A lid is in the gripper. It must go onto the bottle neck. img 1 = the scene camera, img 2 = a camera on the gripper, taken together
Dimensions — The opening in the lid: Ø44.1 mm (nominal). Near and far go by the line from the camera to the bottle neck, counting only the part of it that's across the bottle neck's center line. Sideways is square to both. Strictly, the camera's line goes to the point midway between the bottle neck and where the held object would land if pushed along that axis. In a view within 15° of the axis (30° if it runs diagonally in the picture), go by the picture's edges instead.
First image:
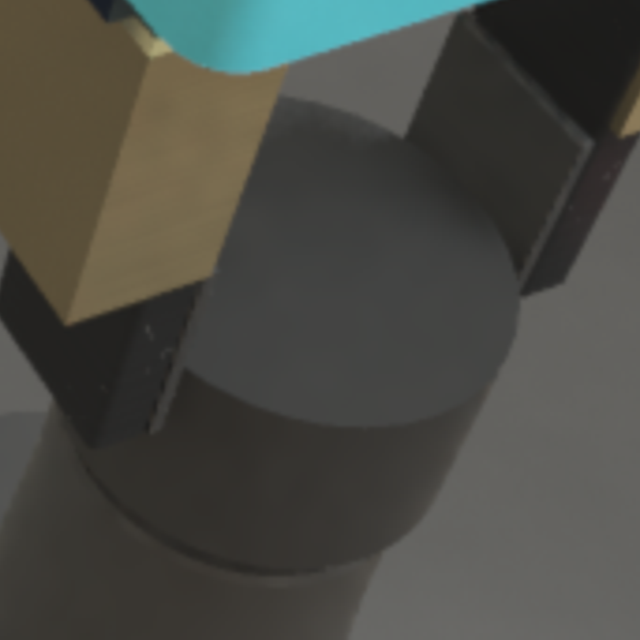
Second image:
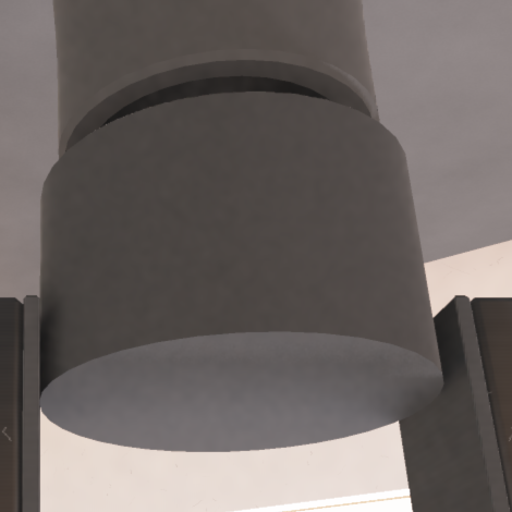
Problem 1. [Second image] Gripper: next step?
It's lined up and straight, so guide it straight on.

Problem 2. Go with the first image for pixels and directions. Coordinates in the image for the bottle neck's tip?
(232, 427)

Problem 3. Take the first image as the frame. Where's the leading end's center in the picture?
(244, 396)

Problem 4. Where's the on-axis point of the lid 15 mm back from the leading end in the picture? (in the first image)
(274, 323)

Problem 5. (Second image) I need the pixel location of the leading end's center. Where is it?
(218, 198)

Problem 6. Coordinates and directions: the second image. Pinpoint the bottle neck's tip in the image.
(214, 156)

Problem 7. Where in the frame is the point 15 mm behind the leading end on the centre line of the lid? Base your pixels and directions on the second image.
(226, 300)

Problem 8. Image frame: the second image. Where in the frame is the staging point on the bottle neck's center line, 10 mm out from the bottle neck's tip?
(220, 220)

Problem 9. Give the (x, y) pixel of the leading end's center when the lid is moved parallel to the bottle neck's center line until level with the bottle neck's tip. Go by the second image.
(214, 156)

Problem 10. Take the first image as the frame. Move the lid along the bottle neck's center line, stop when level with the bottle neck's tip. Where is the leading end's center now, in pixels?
(232, 427)
